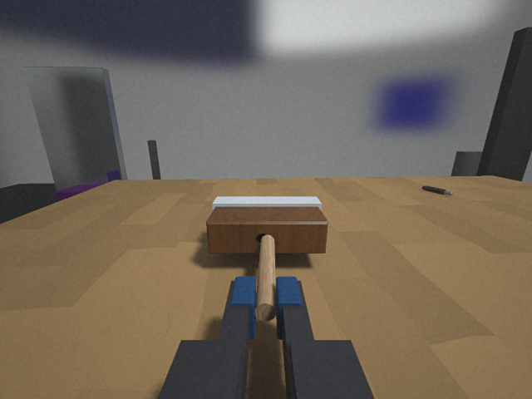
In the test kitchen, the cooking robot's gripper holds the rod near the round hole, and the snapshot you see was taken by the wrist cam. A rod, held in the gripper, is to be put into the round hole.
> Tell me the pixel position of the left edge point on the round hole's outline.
(255, 240)
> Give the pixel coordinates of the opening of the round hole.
(262, 240)
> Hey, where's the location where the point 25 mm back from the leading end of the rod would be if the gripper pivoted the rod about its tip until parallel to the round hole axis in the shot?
(268, 260)
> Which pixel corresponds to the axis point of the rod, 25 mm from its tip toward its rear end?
(267, 260)
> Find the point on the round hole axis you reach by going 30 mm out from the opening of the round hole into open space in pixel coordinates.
(262, 263)
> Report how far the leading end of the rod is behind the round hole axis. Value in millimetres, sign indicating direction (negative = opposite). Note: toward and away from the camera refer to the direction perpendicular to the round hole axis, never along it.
0
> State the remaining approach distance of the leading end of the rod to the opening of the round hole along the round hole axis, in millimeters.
1 mm
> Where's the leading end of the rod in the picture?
(267, 241)
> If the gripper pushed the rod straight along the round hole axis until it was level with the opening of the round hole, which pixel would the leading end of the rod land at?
(267, 240)
